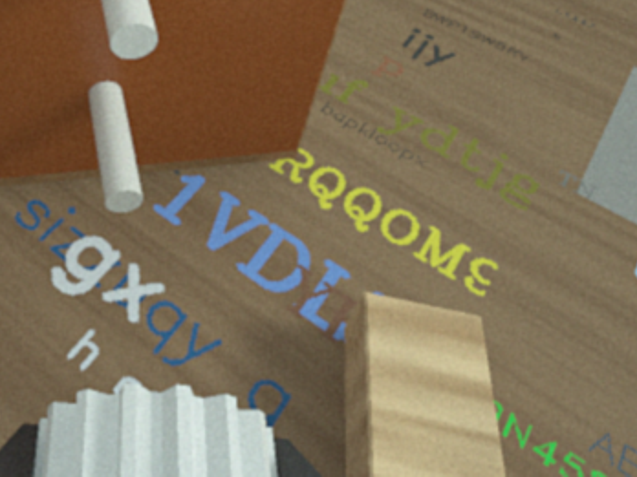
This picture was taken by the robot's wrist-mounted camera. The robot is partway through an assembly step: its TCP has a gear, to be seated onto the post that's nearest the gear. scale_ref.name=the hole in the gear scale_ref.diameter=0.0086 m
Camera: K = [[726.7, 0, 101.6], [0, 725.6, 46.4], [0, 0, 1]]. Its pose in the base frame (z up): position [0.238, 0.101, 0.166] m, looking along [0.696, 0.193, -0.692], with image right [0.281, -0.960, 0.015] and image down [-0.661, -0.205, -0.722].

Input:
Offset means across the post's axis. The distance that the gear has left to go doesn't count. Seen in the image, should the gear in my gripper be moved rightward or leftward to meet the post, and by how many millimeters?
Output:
Rightward, 1.6 mm
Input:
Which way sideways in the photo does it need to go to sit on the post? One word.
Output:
right
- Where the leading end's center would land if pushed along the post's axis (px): (117, 207)
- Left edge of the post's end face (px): (105, 204)
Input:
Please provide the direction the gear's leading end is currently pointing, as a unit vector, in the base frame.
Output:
[0.97, 0.23, 0.00]
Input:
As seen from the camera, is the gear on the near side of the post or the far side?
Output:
far
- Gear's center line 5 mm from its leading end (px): (154, 462)
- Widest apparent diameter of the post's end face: 38 px
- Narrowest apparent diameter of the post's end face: 21 px
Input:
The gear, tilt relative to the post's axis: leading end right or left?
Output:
Right
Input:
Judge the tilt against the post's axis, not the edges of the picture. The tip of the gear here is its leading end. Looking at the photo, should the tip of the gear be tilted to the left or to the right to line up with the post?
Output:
To the left.
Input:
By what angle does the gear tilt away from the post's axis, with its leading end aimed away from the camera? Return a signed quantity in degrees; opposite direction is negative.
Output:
1
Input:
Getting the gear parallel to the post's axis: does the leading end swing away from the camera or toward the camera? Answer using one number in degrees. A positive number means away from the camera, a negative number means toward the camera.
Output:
-1
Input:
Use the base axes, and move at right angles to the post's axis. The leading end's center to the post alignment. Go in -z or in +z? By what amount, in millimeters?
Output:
2.1 mm +z
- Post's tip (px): (124, 201)
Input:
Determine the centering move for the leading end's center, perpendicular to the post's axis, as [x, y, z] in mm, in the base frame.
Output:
[0.5, -1.2, 2.1]
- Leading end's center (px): (154, 430)
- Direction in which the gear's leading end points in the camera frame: [0.05, -0.69, 0.72]
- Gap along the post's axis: 44.2 mm
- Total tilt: 10°
